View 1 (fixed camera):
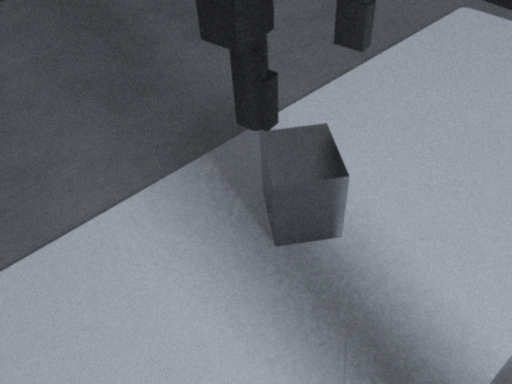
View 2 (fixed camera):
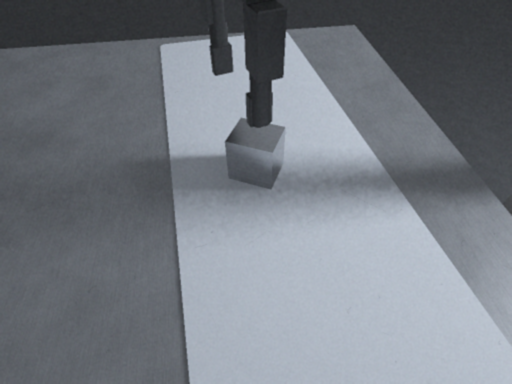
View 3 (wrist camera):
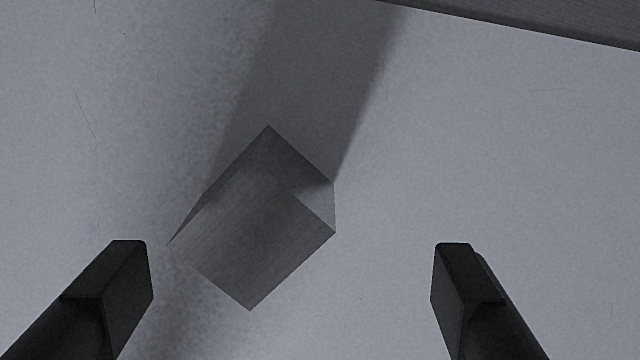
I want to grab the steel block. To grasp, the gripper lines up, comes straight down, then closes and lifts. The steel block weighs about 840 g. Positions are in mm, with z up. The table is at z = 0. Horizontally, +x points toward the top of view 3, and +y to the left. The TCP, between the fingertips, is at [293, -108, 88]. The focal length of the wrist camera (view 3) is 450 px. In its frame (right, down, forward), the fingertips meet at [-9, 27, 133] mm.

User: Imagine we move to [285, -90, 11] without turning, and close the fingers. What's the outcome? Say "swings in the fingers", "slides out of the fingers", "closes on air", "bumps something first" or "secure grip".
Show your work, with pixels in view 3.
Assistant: Open fingertips: [174, 197] and [354, 198]
Their height above the table: 11 mm
Way in: clear.
The fingers overlap it by 40 mm from their tips.
Width at the pads: 64 mm
Once gripped, the pads press on it head-on.
Weight: about 840 g
Center of mass: [259, 211], 1 mm horizontally from the middle of where it's gripped
The pads can hold that.
Answer: secure grip

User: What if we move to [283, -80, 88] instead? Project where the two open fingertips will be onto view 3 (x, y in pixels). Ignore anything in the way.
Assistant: [61, 298] and [335, 300]

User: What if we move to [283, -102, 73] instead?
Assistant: [153, 274] and [401, 277]

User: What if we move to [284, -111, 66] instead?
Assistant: [185, 259] and [425, 262]

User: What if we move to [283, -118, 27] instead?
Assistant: [227, 216] and [421, 217]
